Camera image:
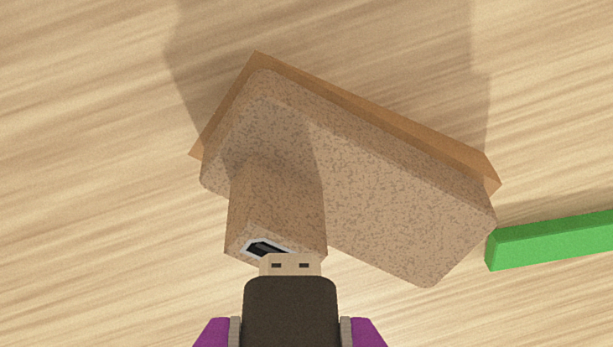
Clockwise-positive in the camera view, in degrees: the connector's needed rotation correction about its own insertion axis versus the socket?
32°
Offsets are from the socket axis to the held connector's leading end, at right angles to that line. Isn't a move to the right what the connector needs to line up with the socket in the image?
No
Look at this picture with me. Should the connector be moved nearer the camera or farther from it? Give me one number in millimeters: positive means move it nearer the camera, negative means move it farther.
-5.1 mm
